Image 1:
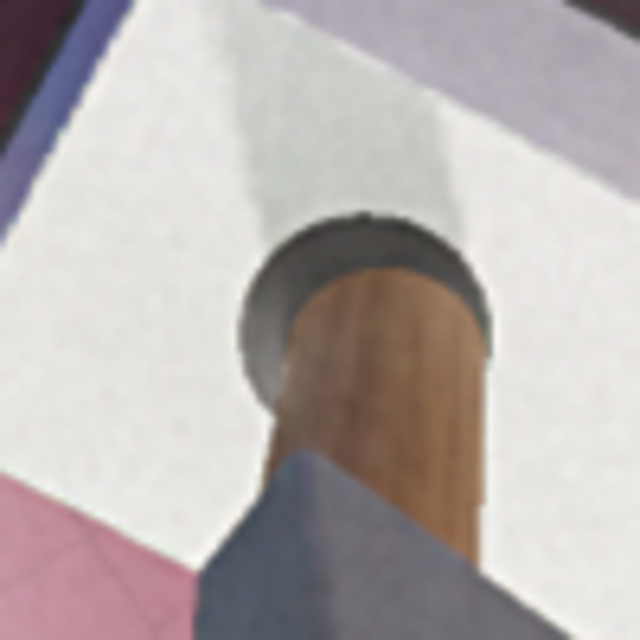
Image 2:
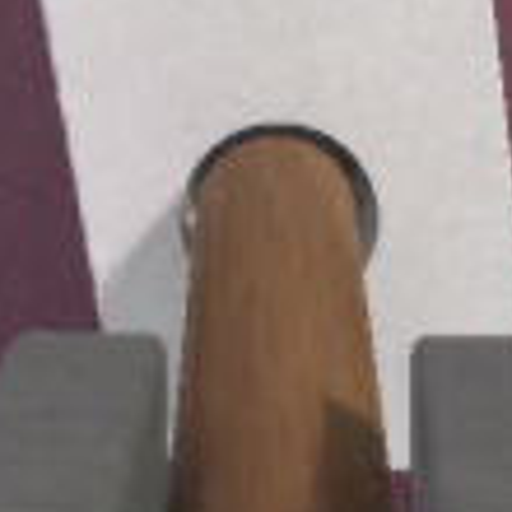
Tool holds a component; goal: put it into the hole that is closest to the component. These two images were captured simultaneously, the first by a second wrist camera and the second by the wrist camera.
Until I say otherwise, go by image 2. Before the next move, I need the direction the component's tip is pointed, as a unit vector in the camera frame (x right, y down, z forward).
[0.01, -0.37, 0.93]

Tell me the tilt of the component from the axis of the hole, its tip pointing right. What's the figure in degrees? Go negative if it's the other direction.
-2.4

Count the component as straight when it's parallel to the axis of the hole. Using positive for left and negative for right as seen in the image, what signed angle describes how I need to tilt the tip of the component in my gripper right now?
-2.4°

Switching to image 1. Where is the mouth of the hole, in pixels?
(365, 335)

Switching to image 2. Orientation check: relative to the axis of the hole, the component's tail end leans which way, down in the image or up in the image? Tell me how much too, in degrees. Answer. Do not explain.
2.6 degrees down

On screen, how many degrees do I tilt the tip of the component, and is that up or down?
2.6°, down

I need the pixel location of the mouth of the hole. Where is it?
(279, 220)

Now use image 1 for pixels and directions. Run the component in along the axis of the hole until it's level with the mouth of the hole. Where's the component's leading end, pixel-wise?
(386, 346)

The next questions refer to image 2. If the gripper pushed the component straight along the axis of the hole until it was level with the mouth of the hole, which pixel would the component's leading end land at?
(275, 202)

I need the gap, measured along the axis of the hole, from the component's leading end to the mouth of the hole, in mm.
1.4

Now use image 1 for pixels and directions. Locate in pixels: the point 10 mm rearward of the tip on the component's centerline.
(379, 423)

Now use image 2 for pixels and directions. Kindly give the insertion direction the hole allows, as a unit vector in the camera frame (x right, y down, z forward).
[0.05, -0.33, 0.94]

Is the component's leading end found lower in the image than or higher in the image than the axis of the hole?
Higher

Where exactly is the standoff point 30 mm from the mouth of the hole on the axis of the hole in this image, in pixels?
(261, 353)

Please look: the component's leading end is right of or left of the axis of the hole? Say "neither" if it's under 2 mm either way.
neither

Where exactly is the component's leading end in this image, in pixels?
(275, 207)

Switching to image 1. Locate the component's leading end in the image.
(387, 355)

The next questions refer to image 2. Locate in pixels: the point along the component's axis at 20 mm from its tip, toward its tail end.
(276, 302)

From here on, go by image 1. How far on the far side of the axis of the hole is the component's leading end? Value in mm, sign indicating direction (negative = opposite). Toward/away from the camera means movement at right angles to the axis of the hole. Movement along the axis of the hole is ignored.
0.7
